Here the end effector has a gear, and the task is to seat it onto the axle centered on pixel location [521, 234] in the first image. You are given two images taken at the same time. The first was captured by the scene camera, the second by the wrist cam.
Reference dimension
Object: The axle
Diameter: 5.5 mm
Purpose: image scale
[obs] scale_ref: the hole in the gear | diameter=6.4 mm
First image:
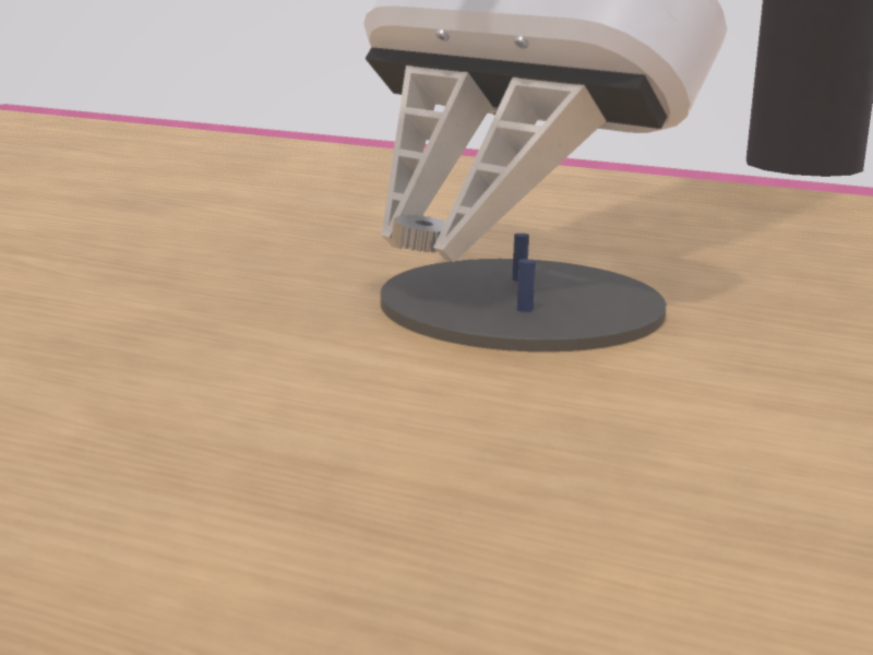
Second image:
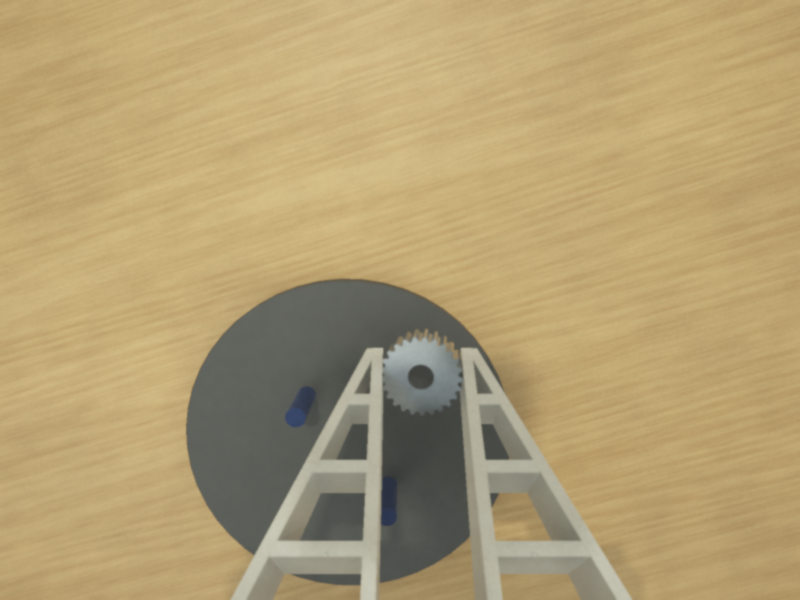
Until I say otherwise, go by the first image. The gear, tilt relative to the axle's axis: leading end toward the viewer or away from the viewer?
away
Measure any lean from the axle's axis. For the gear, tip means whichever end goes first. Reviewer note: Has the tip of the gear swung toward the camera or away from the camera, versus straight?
The tip has swung 2° away from the camera.
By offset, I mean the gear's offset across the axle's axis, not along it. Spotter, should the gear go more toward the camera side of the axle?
No
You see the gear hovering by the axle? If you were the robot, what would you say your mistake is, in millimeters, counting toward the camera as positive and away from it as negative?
+28 mm
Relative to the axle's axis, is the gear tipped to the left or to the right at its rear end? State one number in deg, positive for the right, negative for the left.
7
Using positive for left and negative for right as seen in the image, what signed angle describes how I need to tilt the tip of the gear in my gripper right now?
-7°
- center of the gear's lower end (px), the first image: (421,243)
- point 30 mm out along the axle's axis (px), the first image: (525,151)
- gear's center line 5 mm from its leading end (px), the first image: (423,229)
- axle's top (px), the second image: (386,517)
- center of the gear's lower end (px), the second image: (422,366)
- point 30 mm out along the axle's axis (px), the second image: (383,599)
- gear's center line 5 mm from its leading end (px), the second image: (421,374)
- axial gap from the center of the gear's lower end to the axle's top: 2 mm
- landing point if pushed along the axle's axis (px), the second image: (422,364)
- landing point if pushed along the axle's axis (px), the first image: (420,250)
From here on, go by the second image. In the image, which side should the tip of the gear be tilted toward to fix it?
Left
